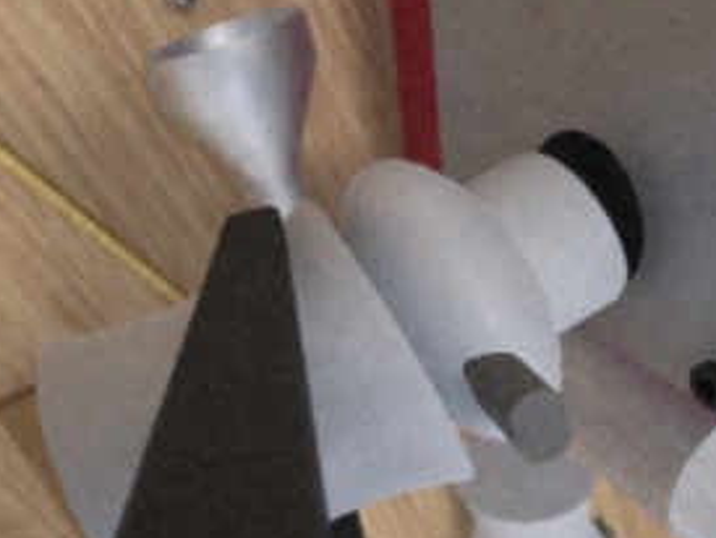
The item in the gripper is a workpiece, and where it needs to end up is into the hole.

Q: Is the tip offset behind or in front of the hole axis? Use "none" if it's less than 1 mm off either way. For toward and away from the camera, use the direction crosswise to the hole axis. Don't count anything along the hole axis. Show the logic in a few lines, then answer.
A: Tip at (567, 224), hole at (579, 213)
Gap along the axis ≈ 3.7 mm
Pushed straight in, it lands at (589, 217)
Its miss has a component of 7.7 px toward the viewer
Scale that way ≈ 4.35 px/mm
Offset = 7.7 / 4.35 = 1.8 mm
Final answer: In front
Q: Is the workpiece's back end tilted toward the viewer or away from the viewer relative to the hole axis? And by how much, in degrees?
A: Away, 11°
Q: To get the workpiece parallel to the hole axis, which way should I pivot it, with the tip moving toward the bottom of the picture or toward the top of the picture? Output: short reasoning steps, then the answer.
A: Tip at (567, 224)
50 mm back along its center line: (265, 402)
If it were straight, that would be at (232, 324)
The difference has a component of 88.3 px toward the bottom of the picture
At about 7.5 px/mm, that's 88.3 / 7.5 = 11.8 mm
Its back end leans asin(11.8 / 50) = 14° that way, so its tip points toward the top of the picture
Final answer: Down
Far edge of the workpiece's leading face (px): (536, 229)
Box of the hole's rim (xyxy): [529, 129, 643, 293]
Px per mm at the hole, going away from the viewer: 4.3
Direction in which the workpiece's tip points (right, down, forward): [0.86, -0.50, 0.03]
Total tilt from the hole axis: 18°
